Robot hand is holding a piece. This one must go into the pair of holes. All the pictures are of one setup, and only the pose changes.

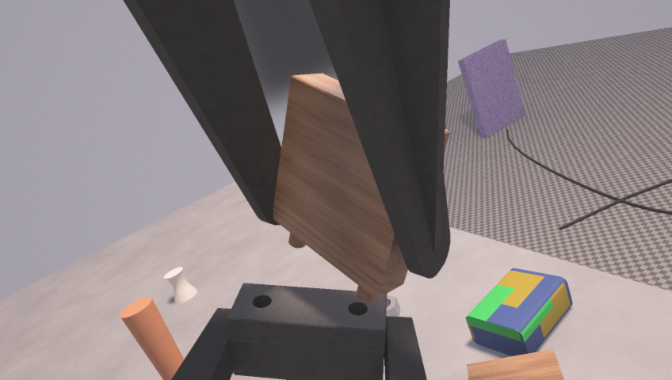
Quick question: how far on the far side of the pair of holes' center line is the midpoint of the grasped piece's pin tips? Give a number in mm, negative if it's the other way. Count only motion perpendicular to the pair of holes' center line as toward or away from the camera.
1.5
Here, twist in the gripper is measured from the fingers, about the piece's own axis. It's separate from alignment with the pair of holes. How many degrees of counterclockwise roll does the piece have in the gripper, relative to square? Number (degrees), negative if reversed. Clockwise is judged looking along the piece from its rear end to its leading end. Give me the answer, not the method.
-4.6
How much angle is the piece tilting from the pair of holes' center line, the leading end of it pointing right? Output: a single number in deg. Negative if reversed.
-10.5
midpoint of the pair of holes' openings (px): (309, 304)

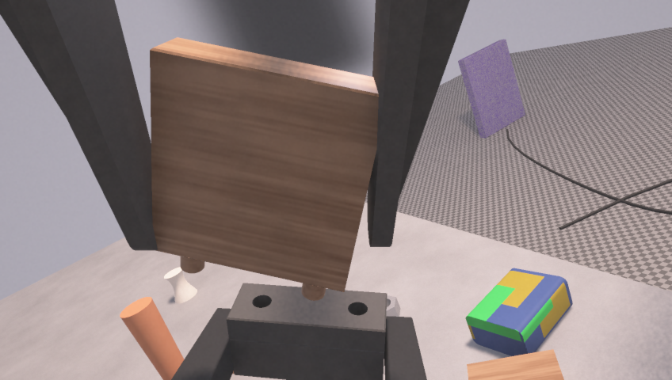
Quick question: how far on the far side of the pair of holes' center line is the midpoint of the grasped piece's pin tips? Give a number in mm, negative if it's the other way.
-20.6
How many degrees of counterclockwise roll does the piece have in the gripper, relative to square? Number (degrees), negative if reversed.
-8.7
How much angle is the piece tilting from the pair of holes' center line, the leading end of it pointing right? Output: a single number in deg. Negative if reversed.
-9.6
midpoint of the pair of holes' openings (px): (309, 304)

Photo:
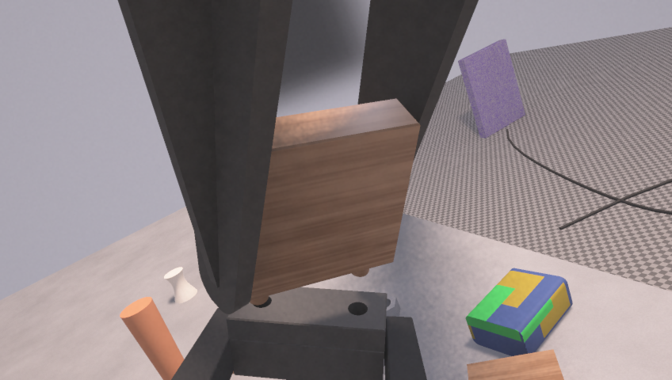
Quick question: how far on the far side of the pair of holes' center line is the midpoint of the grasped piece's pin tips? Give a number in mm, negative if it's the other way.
-7.4
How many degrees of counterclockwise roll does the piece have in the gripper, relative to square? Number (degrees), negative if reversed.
-22.8
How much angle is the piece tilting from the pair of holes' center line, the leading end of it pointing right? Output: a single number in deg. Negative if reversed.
-2.4
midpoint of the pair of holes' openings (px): (309, 304)

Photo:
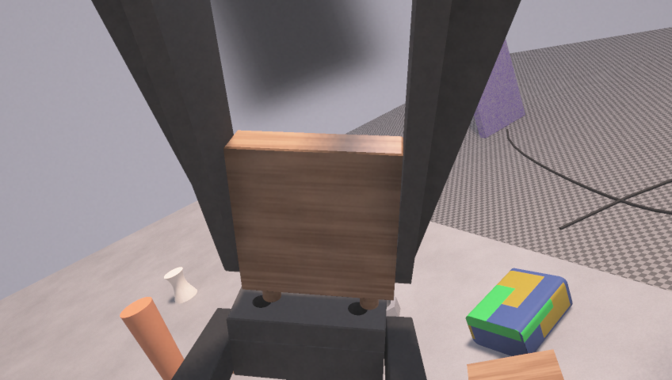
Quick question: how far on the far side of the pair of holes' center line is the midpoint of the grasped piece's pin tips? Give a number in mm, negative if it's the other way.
-0.5
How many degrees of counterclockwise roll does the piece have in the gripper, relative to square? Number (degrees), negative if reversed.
0.0
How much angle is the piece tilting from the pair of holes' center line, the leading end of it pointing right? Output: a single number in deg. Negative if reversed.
0.3
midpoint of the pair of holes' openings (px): (309, 304)

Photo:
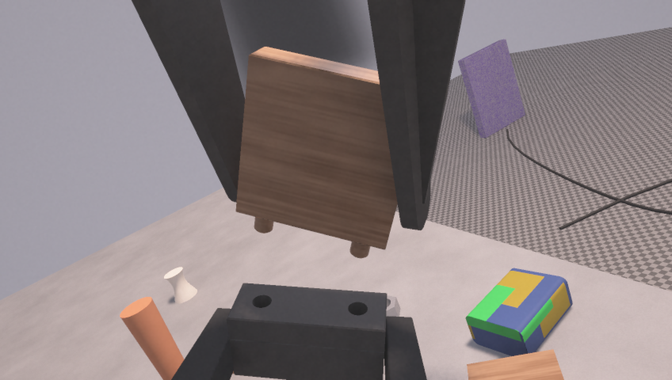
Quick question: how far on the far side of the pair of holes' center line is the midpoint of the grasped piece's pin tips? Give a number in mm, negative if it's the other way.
6.1
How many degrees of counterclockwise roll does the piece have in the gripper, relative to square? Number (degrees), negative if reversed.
12.4
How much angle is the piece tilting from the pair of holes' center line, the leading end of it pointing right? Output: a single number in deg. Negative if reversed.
-9.8
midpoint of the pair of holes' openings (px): (309, 304)

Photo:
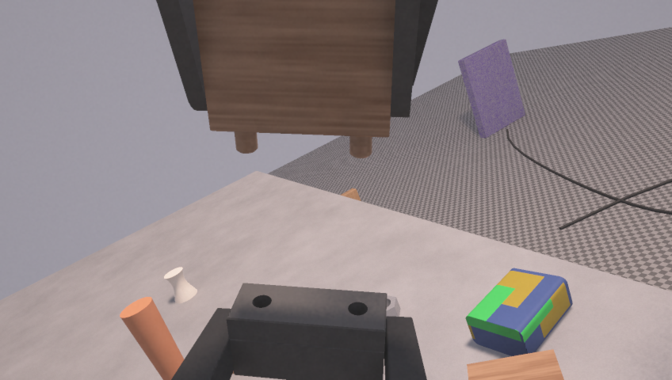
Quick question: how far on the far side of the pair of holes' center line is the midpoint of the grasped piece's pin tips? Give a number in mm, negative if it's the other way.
0.0
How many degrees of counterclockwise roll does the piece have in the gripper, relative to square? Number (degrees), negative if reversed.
0.0
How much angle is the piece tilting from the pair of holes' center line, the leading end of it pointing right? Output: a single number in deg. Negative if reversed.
0.0
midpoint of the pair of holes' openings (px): (309, 304)

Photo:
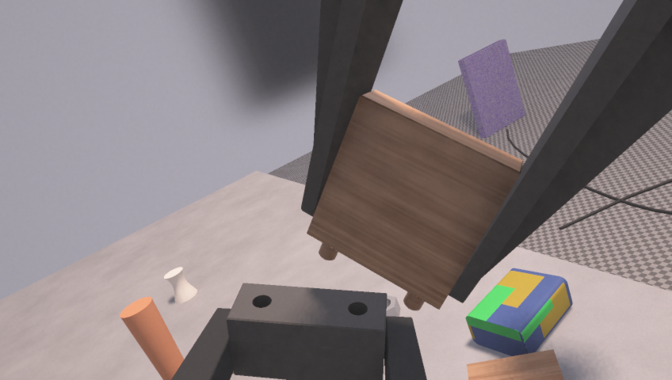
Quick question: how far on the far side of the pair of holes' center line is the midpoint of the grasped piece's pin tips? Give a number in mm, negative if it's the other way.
3.4
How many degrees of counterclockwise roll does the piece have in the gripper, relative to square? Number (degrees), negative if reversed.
1.1
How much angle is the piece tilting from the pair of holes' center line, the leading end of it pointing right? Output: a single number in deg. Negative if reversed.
-19.8
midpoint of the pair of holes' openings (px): (309, 304)

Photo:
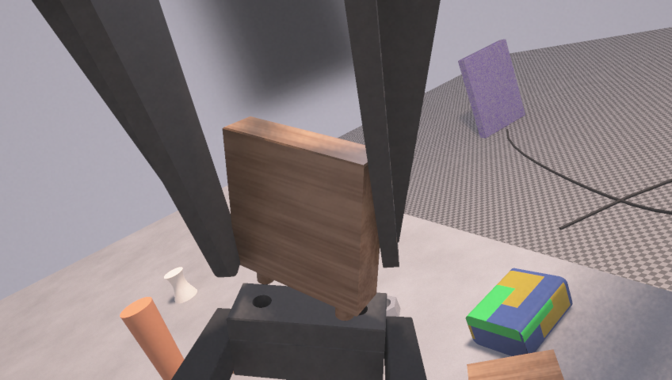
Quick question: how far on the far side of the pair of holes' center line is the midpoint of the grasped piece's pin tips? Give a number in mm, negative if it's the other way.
2.2
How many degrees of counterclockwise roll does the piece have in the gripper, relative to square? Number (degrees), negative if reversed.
-27.4
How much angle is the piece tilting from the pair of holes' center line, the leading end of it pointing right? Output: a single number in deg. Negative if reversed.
-1.3
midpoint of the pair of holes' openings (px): (309, 304)
